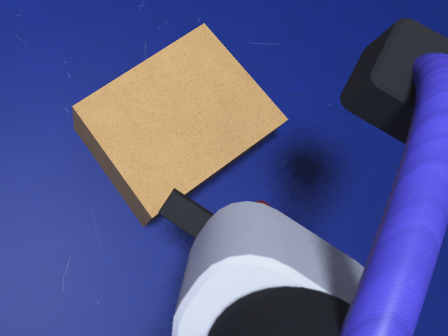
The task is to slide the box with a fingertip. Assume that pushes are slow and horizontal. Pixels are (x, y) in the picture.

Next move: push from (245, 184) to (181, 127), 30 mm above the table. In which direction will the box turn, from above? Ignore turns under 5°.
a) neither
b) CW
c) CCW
a
